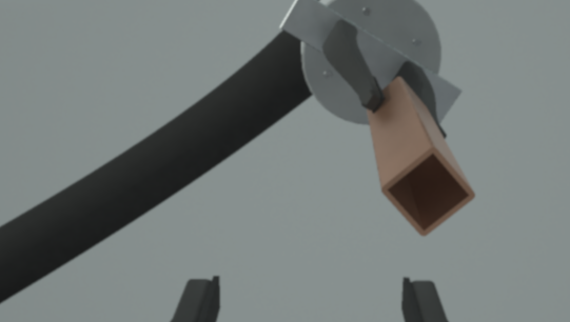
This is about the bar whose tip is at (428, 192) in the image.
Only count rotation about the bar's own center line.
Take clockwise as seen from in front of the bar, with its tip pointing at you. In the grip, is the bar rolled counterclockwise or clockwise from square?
Clockwise

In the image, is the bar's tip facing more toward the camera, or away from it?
Toward

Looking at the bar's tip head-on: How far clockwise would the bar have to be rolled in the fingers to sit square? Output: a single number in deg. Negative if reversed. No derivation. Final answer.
-18
